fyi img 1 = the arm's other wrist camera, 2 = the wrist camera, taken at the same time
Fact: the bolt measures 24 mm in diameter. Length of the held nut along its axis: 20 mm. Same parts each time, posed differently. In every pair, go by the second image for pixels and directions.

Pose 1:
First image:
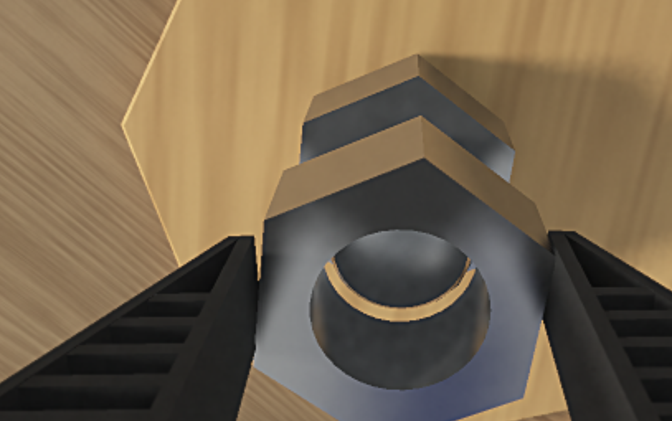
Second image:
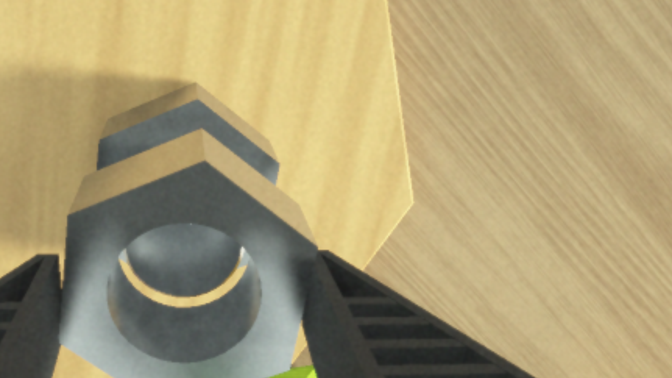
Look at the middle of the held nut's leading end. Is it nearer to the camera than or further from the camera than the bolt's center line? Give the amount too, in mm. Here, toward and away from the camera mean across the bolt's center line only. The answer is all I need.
nearer, 0.1 mm

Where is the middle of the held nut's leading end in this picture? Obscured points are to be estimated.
[184, 247]

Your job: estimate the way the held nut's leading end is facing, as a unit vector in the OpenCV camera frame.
[0.00, -0.43, 0.90]

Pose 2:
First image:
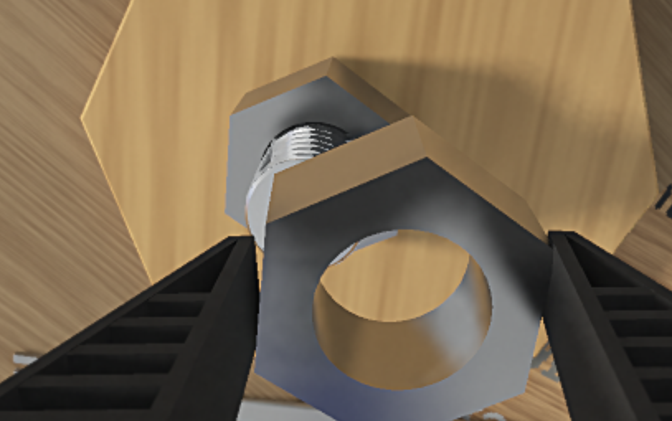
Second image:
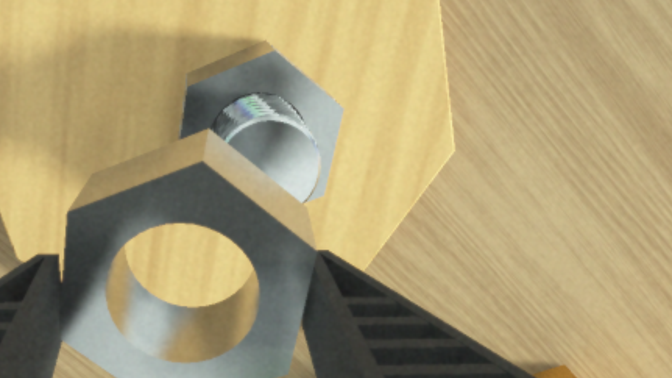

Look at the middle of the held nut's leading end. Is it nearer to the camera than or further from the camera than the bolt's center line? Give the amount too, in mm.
further, 2.2 mm

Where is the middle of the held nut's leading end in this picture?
[190, 247]

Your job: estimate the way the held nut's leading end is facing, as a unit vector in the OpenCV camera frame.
[0.08, -0.43, 0.90]
